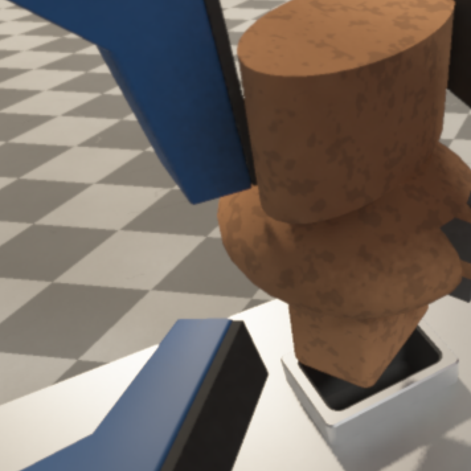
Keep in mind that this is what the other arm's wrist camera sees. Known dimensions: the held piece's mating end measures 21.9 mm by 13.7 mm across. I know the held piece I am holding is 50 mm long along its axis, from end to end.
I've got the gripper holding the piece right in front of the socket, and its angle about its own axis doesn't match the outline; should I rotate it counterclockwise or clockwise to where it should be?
Rotate it 31° clockwise.

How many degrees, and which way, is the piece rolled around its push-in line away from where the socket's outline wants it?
31° counterclockwise.

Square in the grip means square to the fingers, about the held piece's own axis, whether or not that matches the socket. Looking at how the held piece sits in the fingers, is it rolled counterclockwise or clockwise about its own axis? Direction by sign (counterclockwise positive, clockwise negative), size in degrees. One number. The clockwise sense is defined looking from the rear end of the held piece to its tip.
31

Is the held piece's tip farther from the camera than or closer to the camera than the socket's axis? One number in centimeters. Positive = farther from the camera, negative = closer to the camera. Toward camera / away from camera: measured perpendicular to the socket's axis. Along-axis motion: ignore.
-0.3

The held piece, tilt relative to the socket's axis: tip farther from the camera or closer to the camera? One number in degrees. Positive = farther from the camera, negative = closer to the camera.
-2

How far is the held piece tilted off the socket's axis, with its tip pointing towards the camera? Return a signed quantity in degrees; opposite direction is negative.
2

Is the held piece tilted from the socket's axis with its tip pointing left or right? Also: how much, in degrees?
Left, 4 degrees

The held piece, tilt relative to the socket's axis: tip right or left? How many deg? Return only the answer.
Left, 4 degrees

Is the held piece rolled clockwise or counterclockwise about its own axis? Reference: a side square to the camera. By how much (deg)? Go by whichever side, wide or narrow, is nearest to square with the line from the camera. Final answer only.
Clockwise, 30 degrees
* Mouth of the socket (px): (371, 358)
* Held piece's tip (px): (365, 333)
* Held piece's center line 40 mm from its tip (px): (363, 102)
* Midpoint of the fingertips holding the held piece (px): (366, 131)
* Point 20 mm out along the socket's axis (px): (363, 279)
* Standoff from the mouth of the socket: 1.1 cm
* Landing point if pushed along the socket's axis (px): (370, 373)
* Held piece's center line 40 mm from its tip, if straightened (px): (338, 108)
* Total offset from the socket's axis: 0.3 cm
